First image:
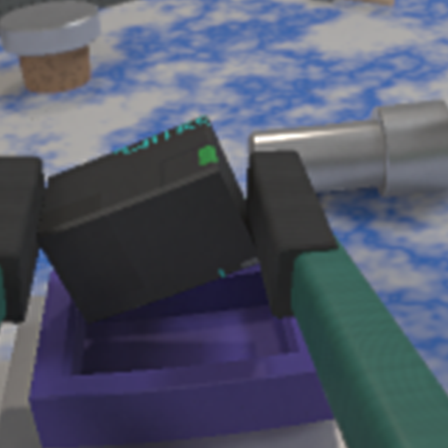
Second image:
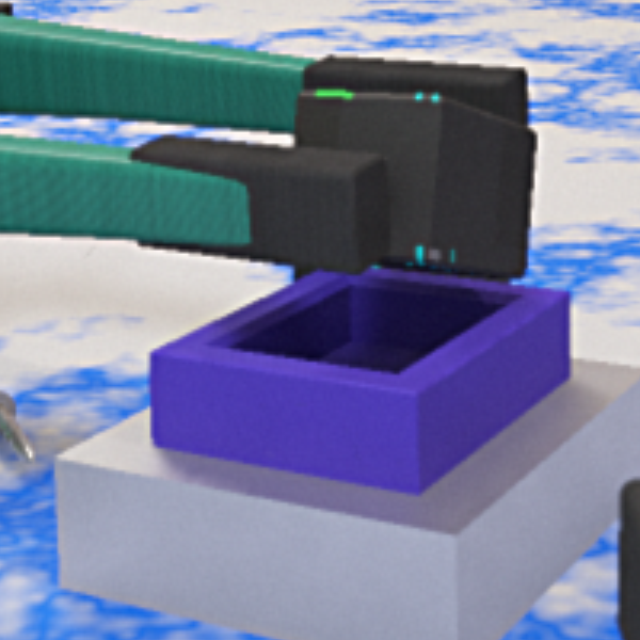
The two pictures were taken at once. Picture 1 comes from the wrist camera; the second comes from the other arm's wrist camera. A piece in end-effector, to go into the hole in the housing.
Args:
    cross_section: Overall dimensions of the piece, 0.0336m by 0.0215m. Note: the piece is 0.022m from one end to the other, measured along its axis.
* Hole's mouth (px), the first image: (176, 316)
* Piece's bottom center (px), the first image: (171, 263)
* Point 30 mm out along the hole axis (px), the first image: (159, 179)
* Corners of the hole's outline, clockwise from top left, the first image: (78, 285), (268, 265), (290, 348), (68, 371)
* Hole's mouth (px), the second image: (369, 319)
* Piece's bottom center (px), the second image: (408, 267)
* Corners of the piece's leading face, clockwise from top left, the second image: (288, 252), (425, 264), (519, 280), (393, 269)
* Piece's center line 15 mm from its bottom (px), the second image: (418, 159)
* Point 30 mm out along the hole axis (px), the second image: (365, 108)
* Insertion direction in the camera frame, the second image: [0.02, 0.99, 0.14]
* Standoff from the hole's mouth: 8.2 mm
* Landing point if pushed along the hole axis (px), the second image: (409, 324)
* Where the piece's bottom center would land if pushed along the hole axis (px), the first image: (176, 297)
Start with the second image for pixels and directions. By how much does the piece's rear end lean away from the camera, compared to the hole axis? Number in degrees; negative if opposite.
16
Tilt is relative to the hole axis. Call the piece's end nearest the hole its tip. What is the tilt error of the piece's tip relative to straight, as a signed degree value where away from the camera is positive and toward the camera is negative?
-16°
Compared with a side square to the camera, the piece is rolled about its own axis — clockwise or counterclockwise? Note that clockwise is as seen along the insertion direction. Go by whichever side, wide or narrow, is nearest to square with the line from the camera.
Clockwise
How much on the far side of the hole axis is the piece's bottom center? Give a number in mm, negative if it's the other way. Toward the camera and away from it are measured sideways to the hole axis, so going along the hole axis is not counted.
-3.0
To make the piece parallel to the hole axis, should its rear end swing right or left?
Left
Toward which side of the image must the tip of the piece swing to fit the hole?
Right
